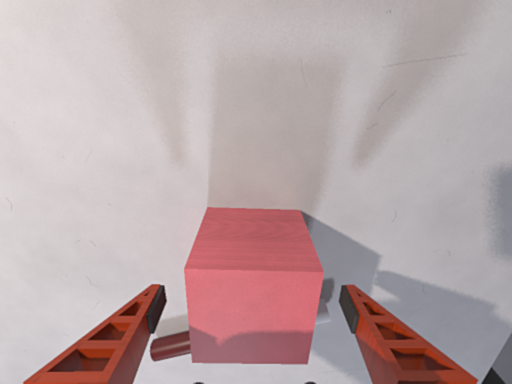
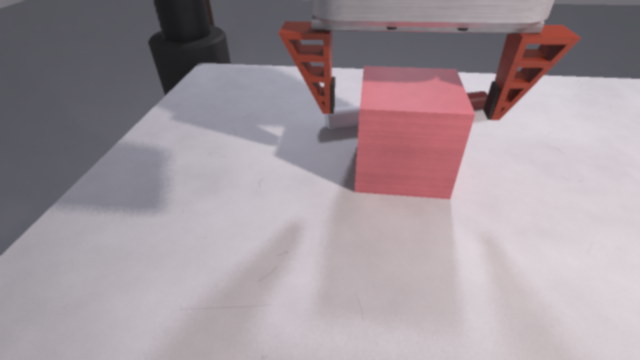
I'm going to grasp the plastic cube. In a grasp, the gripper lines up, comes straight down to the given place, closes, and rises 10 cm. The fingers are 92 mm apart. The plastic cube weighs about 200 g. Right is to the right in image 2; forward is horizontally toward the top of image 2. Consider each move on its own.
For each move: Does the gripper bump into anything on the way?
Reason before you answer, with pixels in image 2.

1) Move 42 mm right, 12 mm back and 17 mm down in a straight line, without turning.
Path of the gripper's tip: [408, 112] to [476, 145]
Height above the table: 45 mm to 28 mm
After 18 mm, a finger hits the plastic cube at [359, 125].
Answer: Yes

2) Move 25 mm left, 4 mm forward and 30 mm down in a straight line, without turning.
Path of the gripper's tip: [408, 112] to [365, 149]
Height above the table: 45 mm to 15 mm
After 25 mm, a finger hits the plastic cube at [450, 134].
Answer: Yes
